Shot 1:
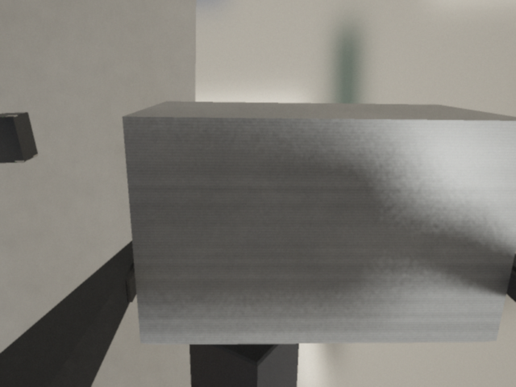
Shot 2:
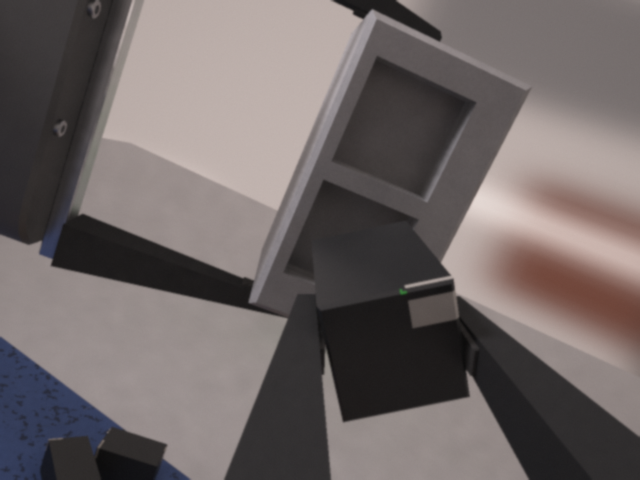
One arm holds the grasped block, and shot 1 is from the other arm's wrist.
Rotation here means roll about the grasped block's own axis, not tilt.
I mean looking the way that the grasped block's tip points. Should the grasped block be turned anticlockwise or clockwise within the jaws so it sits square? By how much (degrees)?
Clockwise, 13.3°
